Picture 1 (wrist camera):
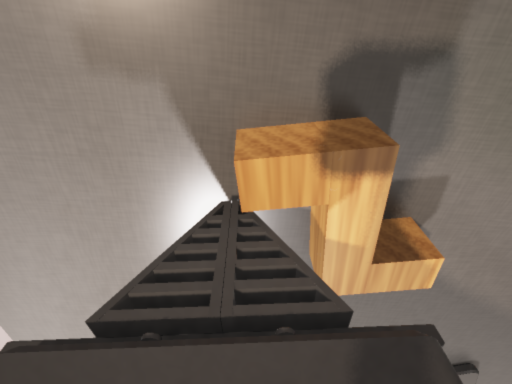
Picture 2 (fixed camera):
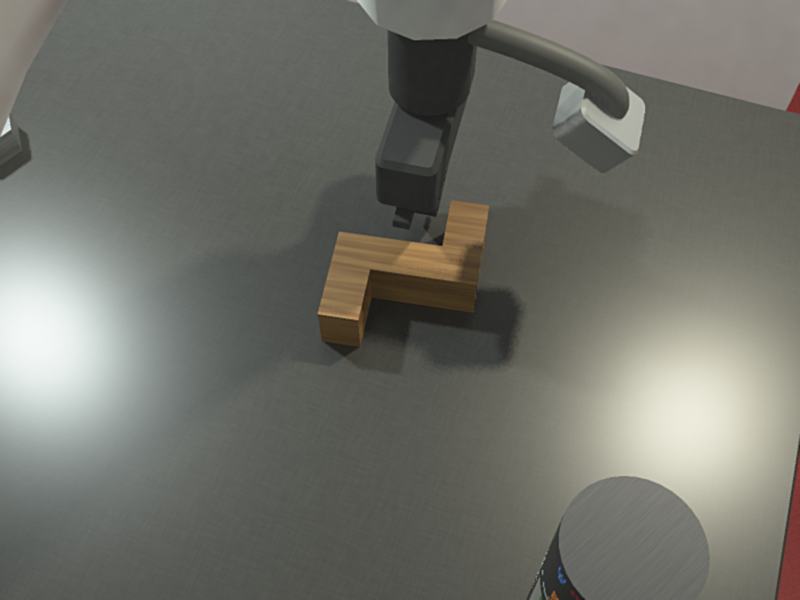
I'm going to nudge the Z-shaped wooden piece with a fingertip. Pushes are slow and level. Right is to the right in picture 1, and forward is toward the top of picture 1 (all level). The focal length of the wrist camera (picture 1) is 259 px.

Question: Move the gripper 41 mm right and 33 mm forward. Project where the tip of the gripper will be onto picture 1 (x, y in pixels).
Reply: (327, 150)

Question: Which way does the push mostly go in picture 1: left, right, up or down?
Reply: right

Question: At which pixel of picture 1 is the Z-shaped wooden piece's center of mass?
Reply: (341, 215)

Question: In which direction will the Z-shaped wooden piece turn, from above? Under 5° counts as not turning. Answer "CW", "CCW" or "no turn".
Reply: CW

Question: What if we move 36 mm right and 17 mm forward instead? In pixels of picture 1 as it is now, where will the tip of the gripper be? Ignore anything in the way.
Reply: (310, 183)

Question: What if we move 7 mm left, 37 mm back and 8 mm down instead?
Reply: (224, 254)

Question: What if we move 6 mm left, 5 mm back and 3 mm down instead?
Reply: (222, 218)

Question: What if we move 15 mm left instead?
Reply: (203, 214)
